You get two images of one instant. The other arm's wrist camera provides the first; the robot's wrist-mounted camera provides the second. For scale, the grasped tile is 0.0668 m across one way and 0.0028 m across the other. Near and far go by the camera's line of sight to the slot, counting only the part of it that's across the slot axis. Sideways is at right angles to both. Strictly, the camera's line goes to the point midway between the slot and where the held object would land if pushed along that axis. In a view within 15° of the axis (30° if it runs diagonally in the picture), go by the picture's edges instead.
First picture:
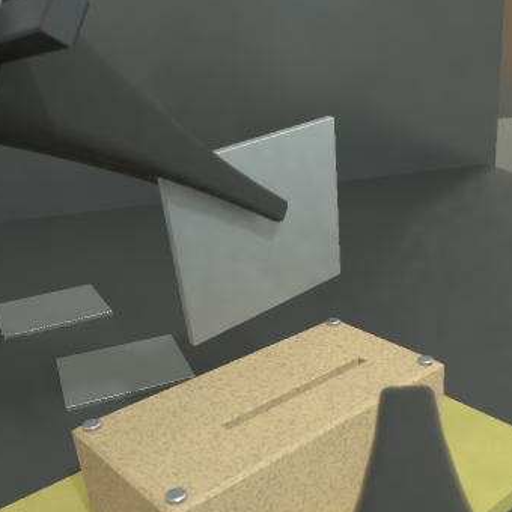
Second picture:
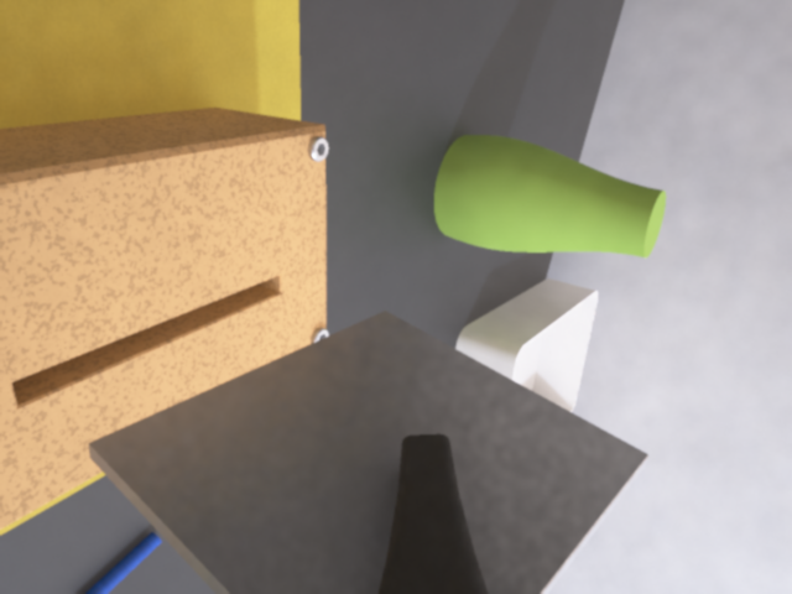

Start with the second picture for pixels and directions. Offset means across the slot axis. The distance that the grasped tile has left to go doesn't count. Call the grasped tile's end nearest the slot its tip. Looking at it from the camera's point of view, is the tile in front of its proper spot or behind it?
front
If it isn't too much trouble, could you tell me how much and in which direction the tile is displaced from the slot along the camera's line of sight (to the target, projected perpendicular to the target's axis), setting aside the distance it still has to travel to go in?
7.9 mm toward the camera
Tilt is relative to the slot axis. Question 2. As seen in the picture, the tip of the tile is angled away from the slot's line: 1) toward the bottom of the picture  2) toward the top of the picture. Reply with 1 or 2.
2
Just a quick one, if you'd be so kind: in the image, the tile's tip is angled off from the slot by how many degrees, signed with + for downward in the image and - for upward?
-9°
